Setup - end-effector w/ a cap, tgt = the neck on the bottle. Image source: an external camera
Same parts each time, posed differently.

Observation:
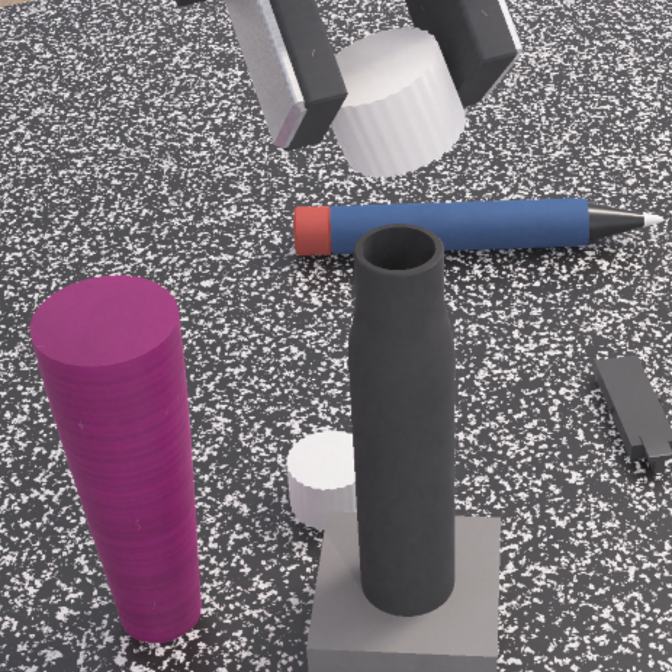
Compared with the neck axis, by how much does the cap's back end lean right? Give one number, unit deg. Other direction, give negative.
-19
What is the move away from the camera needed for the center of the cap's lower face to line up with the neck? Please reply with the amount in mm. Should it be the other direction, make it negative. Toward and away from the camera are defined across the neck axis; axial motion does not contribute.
5
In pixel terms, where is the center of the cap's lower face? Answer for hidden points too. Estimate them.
[405, 136]
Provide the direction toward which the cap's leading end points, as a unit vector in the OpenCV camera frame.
[0.34, 0.70, 0.63]

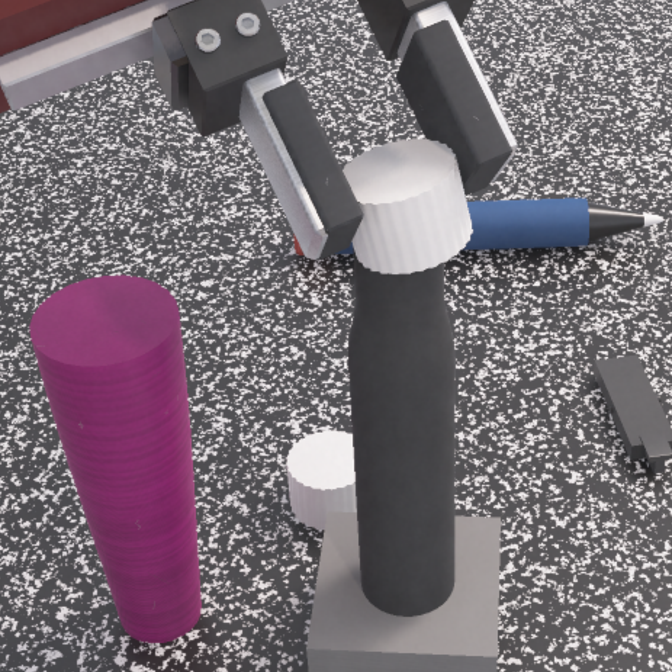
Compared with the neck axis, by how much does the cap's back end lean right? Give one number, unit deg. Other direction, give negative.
-12
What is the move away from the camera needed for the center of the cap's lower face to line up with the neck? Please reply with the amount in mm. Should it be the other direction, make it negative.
4
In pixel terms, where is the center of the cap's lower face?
[413, 239]
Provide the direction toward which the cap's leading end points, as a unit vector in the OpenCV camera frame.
[0.22, 0.78, 0.58]

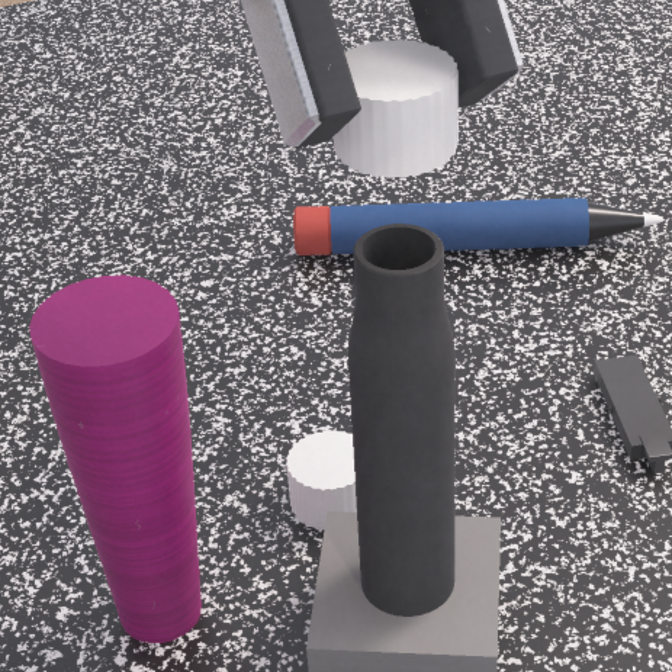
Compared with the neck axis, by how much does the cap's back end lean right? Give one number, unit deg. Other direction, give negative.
0
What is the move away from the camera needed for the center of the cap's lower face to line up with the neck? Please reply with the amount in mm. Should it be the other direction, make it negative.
0
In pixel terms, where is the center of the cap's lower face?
[395, 144]
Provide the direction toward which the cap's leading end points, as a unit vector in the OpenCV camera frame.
[0.02, 0.77, 0.63]

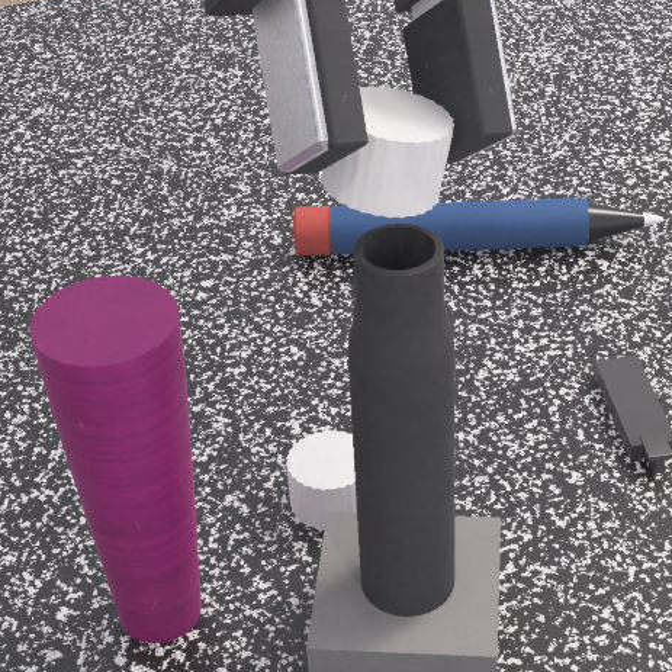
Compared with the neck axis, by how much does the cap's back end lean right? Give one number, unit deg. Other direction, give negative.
12
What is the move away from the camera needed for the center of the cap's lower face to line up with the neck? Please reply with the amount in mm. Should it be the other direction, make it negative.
-3
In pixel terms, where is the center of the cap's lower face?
[379, 187]
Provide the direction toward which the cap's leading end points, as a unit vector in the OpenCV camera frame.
[-0.17, 0.81, 0.55]

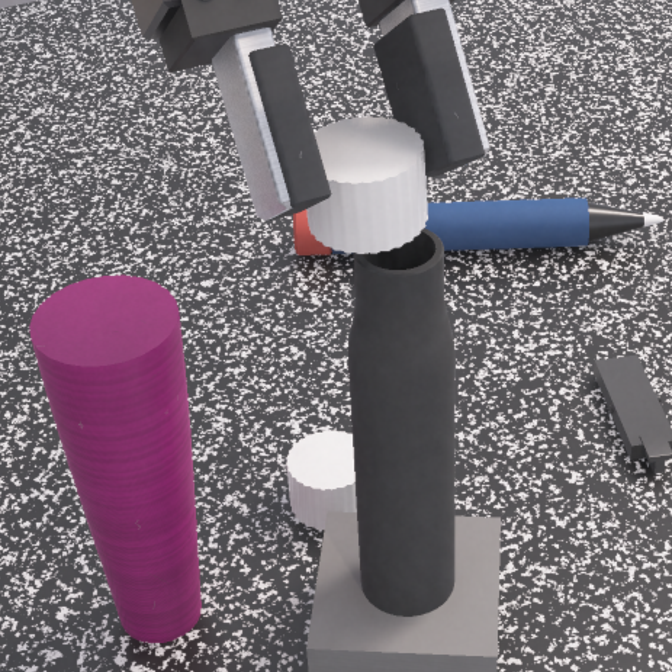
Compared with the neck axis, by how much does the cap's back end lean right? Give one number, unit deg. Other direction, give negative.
-2
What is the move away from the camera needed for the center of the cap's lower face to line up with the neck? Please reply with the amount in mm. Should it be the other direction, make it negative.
2
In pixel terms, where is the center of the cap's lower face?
[368, 218]
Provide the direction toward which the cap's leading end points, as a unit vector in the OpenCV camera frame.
[0.06, 0.76, 0.64]

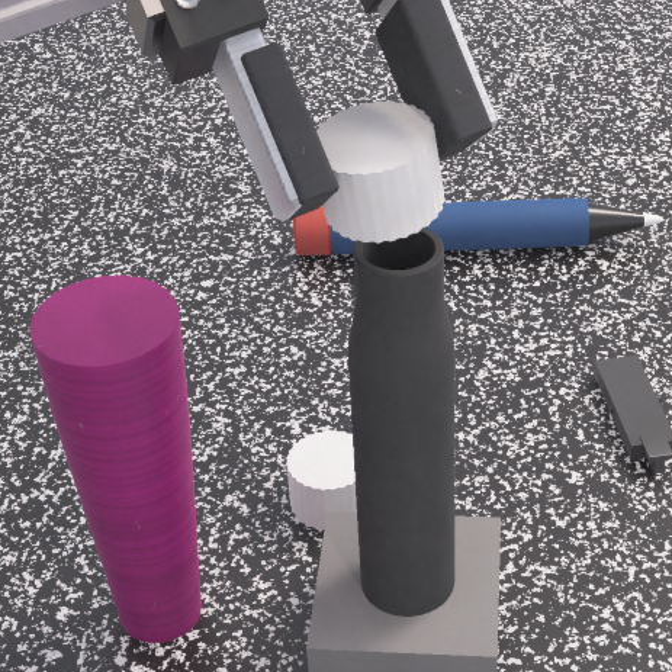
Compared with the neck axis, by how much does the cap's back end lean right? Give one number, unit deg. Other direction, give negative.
-7
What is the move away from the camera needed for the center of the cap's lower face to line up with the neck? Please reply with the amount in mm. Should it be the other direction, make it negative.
2
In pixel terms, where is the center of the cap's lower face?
[384, 204]
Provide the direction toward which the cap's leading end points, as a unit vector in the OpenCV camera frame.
[0.15, 0.72, 0.67]

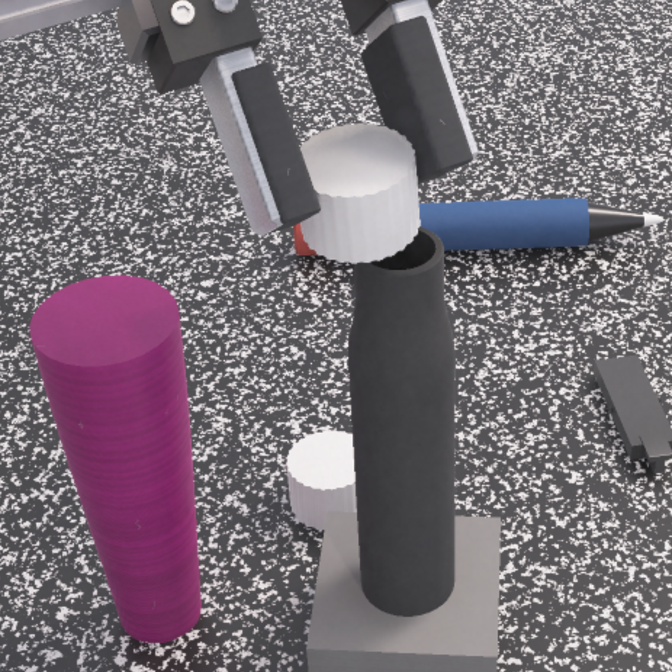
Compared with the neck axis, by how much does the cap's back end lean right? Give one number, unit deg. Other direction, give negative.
-3
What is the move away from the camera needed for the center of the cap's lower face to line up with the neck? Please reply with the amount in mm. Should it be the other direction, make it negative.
1
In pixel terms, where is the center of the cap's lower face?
[360, 224]
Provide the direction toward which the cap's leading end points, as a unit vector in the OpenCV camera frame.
[0.07, 0.72, 0.69]

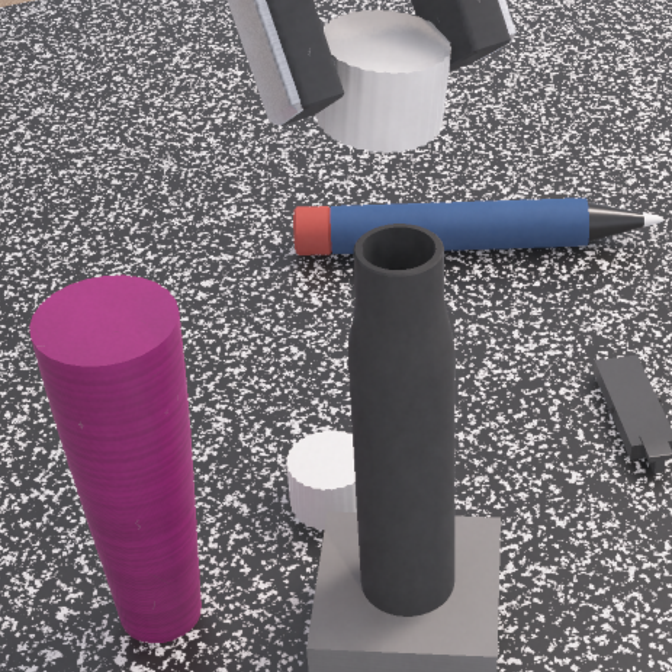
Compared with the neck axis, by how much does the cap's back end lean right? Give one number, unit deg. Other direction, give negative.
6
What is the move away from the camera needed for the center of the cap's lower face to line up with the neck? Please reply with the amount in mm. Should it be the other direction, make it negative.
4
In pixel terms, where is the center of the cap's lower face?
[379, 118]
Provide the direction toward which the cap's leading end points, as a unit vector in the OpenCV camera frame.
[-0.08, 0.77, 0.64]
